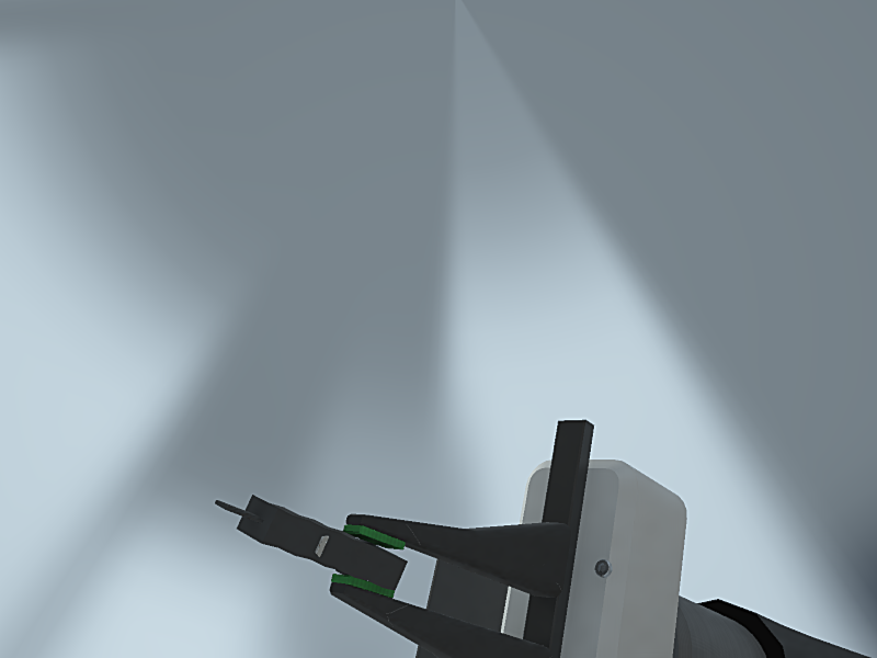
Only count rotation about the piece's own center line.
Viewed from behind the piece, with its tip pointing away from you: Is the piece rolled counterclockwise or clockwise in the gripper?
counterclockwise
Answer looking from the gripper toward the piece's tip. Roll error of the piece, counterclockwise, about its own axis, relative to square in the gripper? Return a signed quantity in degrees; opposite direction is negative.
+14.8
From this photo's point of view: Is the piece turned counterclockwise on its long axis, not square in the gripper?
no
